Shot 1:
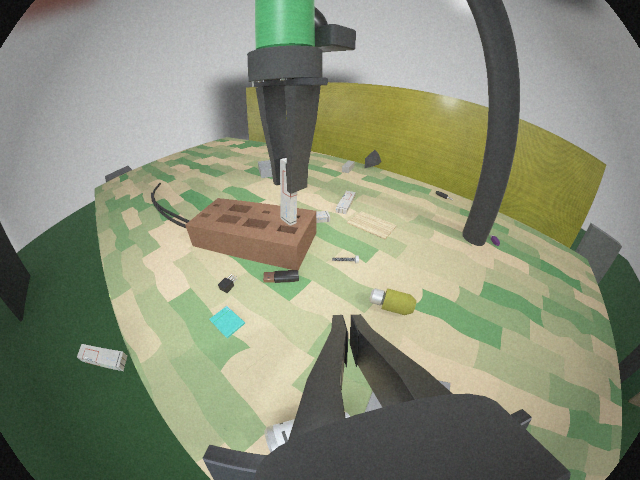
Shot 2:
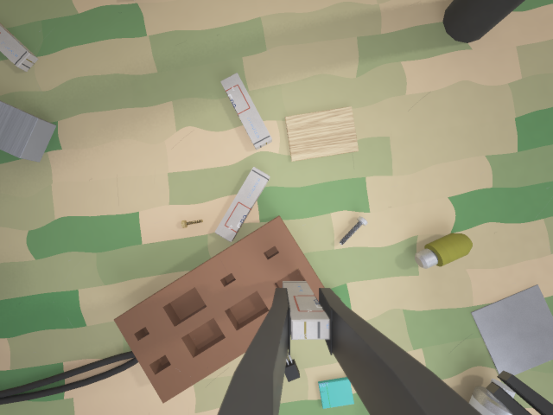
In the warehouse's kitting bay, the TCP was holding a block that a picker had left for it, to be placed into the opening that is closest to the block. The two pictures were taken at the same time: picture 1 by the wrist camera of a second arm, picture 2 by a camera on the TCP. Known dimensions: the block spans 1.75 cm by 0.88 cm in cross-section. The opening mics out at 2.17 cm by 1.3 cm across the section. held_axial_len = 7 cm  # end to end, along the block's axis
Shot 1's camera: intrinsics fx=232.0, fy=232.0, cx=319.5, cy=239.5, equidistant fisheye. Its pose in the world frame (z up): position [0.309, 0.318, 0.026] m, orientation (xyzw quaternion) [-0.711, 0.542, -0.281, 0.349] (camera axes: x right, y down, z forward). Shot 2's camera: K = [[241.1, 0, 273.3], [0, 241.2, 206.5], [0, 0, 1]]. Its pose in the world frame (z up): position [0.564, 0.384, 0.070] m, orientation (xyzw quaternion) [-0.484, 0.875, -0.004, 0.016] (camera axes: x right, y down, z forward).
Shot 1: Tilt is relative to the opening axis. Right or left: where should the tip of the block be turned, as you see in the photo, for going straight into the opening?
right
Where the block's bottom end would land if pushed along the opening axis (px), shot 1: (289,229)
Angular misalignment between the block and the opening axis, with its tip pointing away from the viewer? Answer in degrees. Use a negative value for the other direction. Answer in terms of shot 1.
1
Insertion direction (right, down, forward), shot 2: [0.02, 0.02, 1.00]
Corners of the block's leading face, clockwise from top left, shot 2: (283,281), (305,281), (305,292), (283,292)
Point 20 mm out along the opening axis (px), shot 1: (286,213)
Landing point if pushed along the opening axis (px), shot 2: (293,282)
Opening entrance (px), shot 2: (290,283)
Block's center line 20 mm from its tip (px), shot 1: (288,205)
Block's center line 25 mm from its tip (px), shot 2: (298,297)
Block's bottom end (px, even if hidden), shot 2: (294,286)
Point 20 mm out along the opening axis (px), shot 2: (291,291)
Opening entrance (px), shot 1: (287,228)
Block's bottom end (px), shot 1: (288,221)
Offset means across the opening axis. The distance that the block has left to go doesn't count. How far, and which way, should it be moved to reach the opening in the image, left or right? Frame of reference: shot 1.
2.0 mm left
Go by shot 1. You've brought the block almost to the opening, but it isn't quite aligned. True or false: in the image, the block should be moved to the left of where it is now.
True
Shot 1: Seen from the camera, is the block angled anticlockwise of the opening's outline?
No
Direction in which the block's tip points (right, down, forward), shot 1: [-0.08, 0.79, 0.61]
